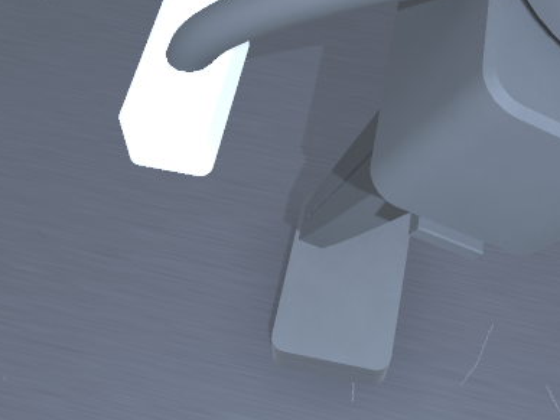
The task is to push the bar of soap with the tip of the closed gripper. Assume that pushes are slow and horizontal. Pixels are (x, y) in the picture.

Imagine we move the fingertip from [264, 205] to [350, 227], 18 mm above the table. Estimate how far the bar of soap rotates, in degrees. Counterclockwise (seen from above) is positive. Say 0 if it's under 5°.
-30
